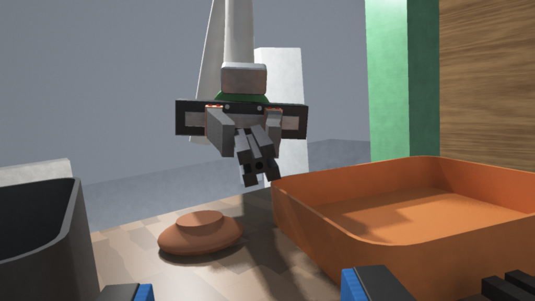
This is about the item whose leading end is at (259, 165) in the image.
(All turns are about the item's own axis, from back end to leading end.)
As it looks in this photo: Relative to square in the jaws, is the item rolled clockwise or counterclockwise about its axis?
counterclockwise
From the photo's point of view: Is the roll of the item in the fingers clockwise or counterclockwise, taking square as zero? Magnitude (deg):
counterclockwise, 15 degrees
